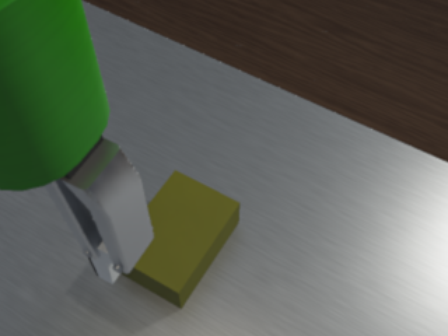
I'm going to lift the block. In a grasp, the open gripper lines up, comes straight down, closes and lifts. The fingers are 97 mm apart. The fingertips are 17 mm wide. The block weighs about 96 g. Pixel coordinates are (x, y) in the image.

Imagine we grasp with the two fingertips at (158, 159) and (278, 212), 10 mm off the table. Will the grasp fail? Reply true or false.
true
